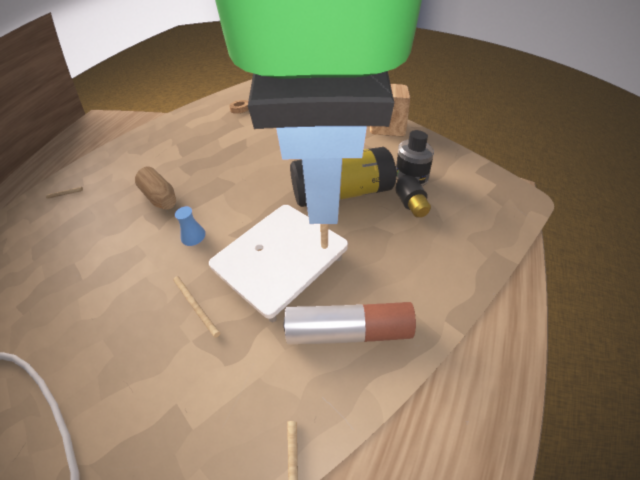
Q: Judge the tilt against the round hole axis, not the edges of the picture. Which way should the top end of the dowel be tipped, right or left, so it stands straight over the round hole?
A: It should be tipped right.
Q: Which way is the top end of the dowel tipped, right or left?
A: It's tipped left.
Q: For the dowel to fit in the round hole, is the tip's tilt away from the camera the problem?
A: Yes
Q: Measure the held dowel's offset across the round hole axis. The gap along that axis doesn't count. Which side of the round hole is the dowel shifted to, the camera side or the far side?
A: The camera side, 9.9 mm.
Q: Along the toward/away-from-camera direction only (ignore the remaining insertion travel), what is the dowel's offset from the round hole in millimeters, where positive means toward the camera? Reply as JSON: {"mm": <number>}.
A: {"mm": 9.9}
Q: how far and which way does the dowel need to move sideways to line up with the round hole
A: 41.1 mm left
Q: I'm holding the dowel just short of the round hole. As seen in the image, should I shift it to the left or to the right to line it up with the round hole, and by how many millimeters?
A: To the left, 41.1 mm
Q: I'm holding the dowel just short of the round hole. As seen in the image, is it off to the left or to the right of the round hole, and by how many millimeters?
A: To the right, 41.1 mm
